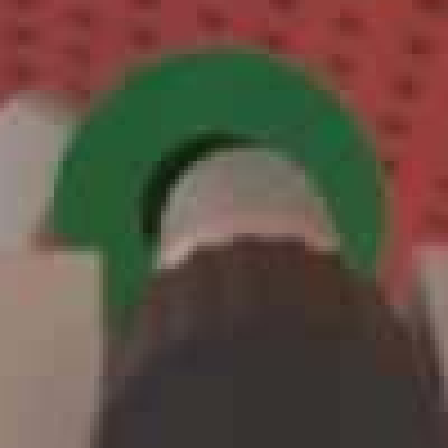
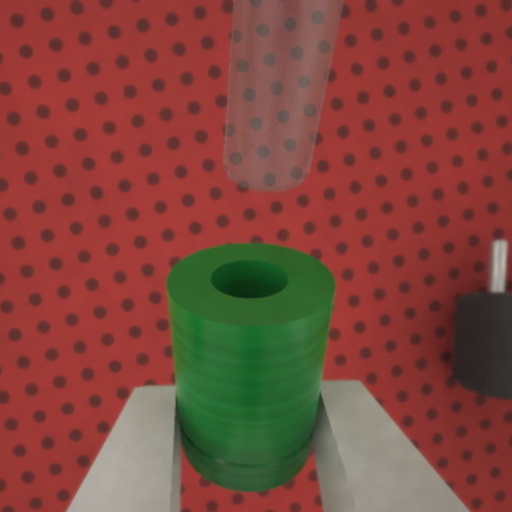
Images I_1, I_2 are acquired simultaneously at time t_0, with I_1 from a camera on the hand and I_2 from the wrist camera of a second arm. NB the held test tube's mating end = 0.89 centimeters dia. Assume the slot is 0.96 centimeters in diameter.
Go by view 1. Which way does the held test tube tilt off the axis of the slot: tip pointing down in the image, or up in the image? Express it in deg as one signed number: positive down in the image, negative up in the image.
-10

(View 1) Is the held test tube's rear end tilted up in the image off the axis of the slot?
No

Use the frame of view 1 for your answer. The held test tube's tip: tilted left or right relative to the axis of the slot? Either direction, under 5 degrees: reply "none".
none

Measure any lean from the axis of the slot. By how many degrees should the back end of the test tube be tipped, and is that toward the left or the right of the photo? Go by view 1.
2°, toward the right.

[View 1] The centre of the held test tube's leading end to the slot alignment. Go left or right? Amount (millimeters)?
0.9 mm left

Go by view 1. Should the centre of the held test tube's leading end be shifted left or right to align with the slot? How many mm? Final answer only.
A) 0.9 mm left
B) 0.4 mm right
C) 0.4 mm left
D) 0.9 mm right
A

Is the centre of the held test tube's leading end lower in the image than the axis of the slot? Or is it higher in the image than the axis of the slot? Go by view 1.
Lower

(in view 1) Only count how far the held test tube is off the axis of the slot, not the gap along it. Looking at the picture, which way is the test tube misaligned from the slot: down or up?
Down
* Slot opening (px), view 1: [219, 212]
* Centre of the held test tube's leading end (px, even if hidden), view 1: [245, 227]
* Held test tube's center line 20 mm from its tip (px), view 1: [253, 302]
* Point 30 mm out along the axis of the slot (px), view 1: [244, 198]
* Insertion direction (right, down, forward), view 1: [0.03, 0.15, 0.99]
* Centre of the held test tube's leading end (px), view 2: [264, 173]
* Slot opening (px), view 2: [249, 277]
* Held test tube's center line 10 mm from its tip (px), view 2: [278, 69]
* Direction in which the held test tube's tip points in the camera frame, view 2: [-0.02, 0.73, 0.68]
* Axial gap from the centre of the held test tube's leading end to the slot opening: 12.9 mm
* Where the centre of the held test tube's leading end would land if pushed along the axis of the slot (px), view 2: [260, 279]
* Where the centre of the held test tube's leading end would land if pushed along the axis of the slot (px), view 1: [234, 230]

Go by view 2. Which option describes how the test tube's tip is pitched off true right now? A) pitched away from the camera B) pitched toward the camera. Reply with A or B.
A
